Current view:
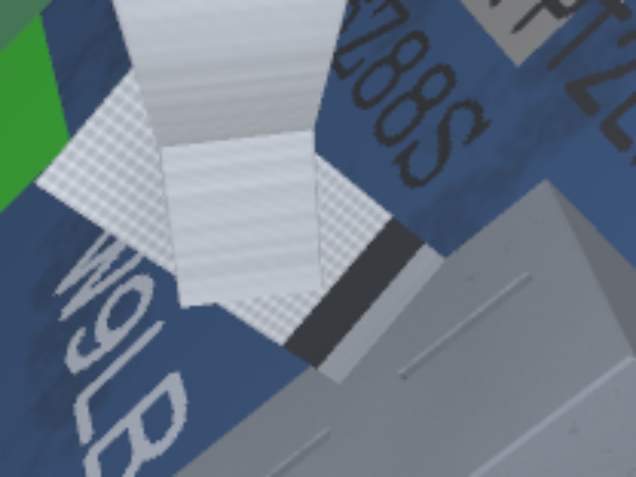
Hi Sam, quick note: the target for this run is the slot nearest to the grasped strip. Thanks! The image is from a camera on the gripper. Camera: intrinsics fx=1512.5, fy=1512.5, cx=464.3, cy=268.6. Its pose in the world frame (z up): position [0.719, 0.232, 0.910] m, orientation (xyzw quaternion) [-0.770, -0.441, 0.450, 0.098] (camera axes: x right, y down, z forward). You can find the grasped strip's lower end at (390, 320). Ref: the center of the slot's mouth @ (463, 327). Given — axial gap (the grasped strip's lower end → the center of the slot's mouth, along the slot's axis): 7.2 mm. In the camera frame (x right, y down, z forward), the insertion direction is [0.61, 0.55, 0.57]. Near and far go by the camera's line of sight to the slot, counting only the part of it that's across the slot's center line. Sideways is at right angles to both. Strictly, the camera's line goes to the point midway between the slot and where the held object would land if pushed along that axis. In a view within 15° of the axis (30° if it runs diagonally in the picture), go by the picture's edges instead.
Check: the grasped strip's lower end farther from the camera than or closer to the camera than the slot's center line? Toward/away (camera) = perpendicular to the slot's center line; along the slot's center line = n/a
Farther

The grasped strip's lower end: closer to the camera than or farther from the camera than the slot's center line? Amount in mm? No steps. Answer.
1.3 mm farther

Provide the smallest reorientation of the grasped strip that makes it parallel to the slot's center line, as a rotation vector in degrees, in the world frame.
[1, -10, 0]

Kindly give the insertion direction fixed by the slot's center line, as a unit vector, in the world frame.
[0.00, 0.00, -1.00]

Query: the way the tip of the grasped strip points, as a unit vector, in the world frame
[-0.18, -0.02, -0.98]

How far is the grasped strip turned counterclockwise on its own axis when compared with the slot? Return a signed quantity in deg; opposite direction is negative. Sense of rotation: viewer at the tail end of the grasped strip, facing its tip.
+17

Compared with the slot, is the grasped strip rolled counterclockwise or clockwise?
Counterclockwise

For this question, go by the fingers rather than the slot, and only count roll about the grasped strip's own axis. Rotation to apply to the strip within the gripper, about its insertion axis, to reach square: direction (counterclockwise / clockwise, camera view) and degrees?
clockwise, 17°

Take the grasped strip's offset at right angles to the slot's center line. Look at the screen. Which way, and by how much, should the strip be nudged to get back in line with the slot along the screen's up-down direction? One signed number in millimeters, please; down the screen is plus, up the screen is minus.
-4.7 mm

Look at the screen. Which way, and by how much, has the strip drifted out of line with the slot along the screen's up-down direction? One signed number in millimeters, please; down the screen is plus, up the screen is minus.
+4.7 mm

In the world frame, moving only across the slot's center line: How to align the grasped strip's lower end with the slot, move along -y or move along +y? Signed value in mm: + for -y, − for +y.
-4.8

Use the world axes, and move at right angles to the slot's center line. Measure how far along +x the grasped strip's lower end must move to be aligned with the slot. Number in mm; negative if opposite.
-0.4

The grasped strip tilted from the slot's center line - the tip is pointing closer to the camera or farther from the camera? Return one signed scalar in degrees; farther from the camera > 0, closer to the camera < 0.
+10

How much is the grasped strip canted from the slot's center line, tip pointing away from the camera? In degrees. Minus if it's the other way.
+10

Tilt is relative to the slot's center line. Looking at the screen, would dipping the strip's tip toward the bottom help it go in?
Yes

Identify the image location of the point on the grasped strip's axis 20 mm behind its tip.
(276, 235)

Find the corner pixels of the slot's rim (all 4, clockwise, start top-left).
(399, 372), (526, 272), (530, 280), (401, 380)

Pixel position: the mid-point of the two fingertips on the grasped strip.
(240, 236)

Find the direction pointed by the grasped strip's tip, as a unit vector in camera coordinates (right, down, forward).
[0.54, 0.45, 0.71]

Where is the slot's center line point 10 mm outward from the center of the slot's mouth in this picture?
(407, 278)

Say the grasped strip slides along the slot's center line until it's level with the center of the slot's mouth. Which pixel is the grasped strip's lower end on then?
(431, 354)

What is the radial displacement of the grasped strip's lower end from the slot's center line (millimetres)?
4.8
